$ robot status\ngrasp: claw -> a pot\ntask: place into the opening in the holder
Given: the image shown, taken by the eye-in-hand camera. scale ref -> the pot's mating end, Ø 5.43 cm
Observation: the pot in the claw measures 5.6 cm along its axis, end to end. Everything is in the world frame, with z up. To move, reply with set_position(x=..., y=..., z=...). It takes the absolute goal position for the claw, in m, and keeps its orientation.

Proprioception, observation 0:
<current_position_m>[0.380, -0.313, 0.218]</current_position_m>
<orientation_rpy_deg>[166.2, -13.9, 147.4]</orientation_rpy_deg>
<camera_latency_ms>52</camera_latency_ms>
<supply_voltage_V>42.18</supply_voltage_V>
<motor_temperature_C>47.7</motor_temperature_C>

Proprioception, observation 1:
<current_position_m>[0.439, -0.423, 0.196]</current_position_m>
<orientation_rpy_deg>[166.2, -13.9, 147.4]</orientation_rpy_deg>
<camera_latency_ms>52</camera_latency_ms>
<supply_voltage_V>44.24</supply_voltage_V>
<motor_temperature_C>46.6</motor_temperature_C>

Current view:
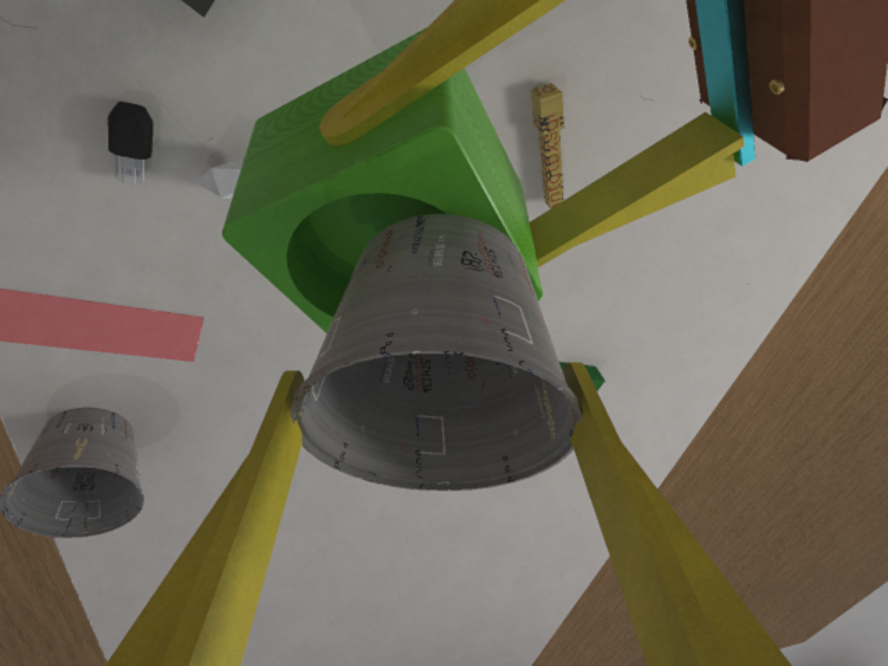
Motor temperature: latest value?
46.6 C
